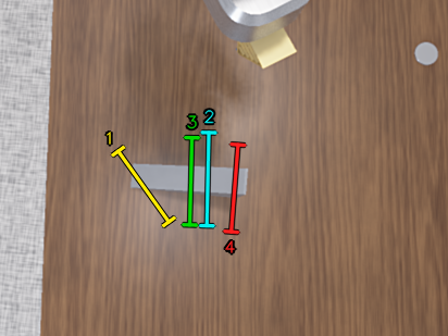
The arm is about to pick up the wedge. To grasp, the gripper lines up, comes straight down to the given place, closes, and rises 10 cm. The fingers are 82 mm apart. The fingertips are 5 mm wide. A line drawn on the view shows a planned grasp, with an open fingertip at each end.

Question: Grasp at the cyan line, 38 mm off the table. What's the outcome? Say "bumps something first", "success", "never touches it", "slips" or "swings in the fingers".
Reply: never touches it
